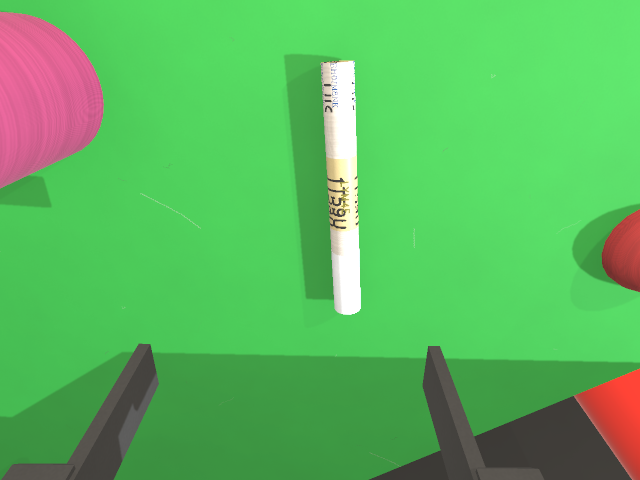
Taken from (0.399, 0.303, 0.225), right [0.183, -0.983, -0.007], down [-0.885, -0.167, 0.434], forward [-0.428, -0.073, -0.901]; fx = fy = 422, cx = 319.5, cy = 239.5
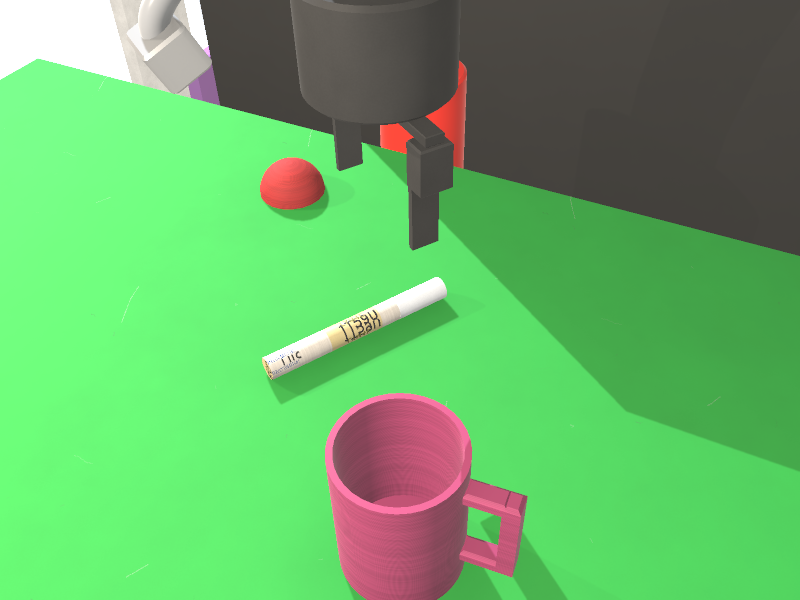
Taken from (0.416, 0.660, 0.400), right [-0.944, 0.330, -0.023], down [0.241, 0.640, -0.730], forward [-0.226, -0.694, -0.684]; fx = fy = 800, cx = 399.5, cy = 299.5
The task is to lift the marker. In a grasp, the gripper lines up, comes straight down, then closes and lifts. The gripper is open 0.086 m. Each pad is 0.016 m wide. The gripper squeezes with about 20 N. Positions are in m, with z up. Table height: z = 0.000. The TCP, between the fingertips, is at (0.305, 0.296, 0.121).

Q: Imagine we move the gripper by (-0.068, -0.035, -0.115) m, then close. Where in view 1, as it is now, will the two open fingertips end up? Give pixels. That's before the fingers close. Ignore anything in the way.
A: (274, 326) and (408, 327)

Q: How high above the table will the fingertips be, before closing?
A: 0.006 m

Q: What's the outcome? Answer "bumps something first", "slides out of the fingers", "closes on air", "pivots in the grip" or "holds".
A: closes on air

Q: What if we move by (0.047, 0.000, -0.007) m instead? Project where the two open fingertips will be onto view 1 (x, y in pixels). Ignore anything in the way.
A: (166, 222) and (466, 223)

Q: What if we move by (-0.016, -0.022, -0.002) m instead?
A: (222, 403) and (471, 405)

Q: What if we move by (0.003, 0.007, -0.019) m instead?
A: (155, 315) and (397, 317)

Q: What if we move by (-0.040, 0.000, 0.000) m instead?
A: (154, 447) and (392, 449)

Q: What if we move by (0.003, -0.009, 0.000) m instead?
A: (183, 359) and (453, 361)

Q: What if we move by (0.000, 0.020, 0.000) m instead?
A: (93, 353) and (364, 355)

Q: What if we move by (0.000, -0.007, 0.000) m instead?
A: (178, 365) and (445, 367)
